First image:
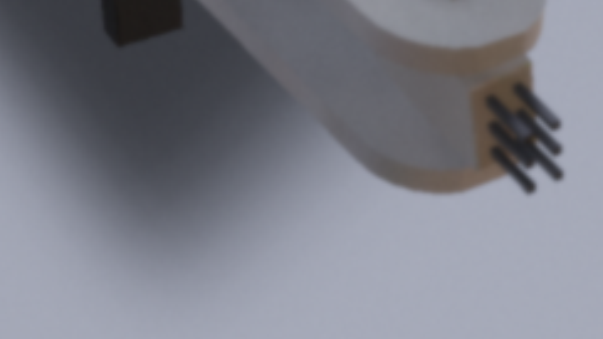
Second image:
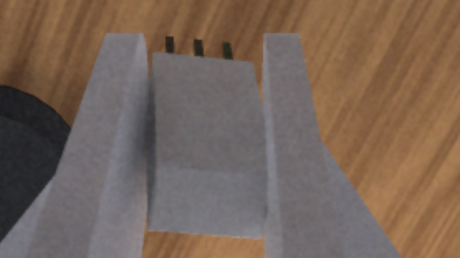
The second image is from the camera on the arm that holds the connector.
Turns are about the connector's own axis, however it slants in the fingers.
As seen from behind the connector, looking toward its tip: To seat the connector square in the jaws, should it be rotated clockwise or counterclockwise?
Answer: Counterclockwise
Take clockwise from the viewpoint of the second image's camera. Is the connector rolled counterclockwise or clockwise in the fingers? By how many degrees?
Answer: 9 deg clockwise
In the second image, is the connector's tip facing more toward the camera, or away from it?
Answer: Away
